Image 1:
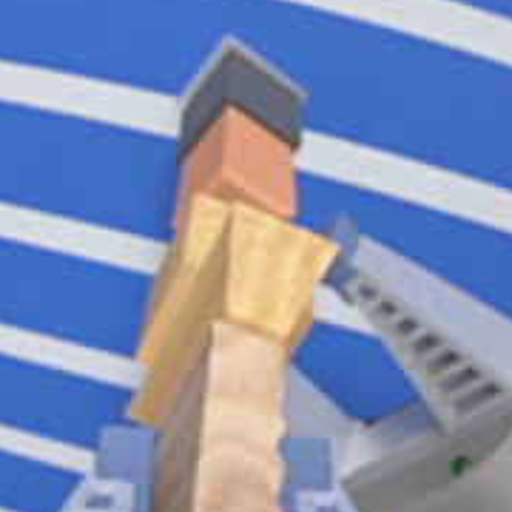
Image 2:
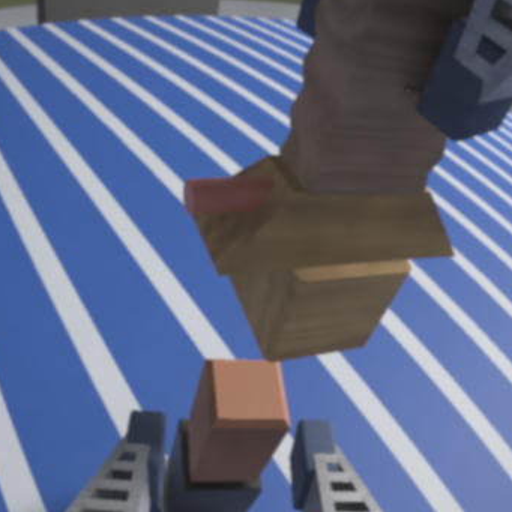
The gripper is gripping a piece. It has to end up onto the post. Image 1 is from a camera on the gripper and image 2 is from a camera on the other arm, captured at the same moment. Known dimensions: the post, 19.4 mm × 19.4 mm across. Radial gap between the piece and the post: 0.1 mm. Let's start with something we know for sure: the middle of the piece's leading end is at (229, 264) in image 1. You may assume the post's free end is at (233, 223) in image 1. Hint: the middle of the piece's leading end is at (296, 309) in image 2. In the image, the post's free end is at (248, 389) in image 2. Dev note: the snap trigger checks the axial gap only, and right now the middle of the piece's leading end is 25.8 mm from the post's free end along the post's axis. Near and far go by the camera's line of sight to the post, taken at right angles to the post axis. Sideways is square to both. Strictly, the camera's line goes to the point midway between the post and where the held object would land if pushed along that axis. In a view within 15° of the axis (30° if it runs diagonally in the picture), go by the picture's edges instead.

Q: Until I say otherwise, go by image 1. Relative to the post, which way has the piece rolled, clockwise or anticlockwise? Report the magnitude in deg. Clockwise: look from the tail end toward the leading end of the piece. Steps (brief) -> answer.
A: Across its leading end, its midline runs from (171, 241) to (285, 287)
Matched to the post, that would run from (177, 231) to (278, 296)
So it's rolled about 13° anticlockwise
Final answer: anticlockwise, 13 degrees
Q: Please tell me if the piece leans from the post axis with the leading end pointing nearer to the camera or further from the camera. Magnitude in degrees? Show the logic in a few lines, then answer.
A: Leading end at (229, 264)
50 mm back along its center line: (212, 454)
If it were straight, that would be at (212, 454)
The difference has a component of 0.0 px nearer to the camera
At about 4.91 px/mm, that's 0.0 / 4.91 = 0.0 mm
Its tail end leans asin(0.0 / 50) = 0° that way
Final answer: 0 degrees
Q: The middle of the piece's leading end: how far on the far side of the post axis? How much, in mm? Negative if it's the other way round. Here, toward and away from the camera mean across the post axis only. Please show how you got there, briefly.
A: Image 1: leading end at (229, 264), post at (233, 223)
Image 2: leading end at (296, 309), post at (248, 389)
Let g be the gap along the axis, d the offset away from image 1's camera, and s the offset to the right in image 1
s ≈ -0.2 mm
In image 1 it looks 7.7 mm out along the axis: 0.5 g + 0.87 d = 7.7
In image 2 it looks 19.1 mm out along the axis: 0.57 g - 0.7 d - 0.43 s = 19.1
Solving: g = 25.9 mm, d = -6.1 mm
Final answer: -6.1
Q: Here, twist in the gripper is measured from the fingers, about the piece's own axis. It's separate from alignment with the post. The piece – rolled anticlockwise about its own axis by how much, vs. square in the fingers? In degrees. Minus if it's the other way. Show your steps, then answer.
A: Across its leading end, its midline runs from (171, 241) to (285, 287)
Square in the fingers, that would run from (166, 259) to (291, 270)
So it's rolled about 20° clockwise
Final answer: -20
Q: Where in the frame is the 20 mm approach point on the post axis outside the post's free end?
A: (229, 274)
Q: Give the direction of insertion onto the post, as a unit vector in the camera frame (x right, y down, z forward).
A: [0.18, -0.64, 0.75]
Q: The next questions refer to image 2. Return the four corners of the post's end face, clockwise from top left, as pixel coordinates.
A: (212, 360), (275, 362), (285, 419), (218, 418)
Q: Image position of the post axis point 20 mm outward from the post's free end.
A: (269, 339)
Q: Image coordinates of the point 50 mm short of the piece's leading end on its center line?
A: (383, 94)
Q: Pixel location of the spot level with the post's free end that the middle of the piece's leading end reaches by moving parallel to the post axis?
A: (266, 377)
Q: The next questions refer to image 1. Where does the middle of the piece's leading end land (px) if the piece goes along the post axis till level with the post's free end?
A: (233, 199)
